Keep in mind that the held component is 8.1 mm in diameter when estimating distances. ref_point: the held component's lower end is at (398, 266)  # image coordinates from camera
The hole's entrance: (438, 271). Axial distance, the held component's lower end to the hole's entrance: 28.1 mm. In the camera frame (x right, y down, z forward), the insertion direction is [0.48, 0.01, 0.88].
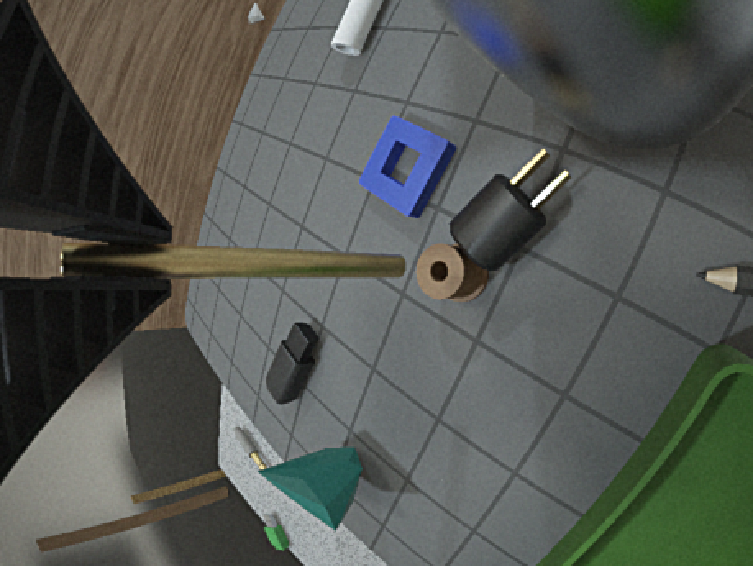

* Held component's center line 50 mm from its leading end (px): (260, 263)
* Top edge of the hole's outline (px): (439, 261)
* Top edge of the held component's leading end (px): (398, 254)
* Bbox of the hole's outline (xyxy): [430, 261, 447, 281]
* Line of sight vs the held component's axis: 49°
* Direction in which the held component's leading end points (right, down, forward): [0.64, -0.01, 0.77]
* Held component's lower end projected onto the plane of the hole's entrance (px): (440, 268)
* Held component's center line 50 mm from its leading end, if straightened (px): (277, 259)

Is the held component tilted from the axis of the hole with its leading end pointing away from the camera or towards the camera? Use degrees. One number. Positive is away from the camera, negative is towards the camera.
-11

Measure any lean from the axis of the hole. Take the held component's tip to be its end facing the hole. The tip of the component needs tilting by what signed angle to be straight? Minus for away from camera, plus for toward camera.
-11°

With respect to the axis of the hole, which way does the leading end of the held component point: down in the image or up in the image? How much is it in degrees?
Up, 1°
